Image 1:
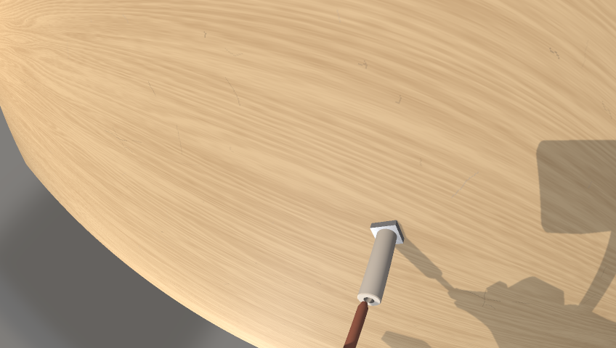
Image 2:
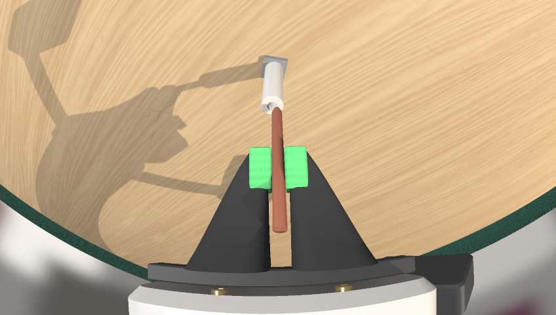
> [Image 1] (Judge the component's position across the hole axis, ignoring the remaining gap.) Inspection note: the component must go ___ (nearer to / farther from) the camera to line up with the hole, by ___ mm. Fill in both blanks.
Farther from, 1.6 mm
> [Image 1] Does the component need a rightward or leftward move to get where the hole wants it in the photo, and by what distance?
Rightward, 1.4 mm
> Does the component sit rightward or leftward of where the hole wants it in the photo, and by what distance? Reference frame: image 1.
Leftward, 1.4 mm
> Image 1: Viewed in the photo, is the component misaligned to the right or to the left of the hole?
Left
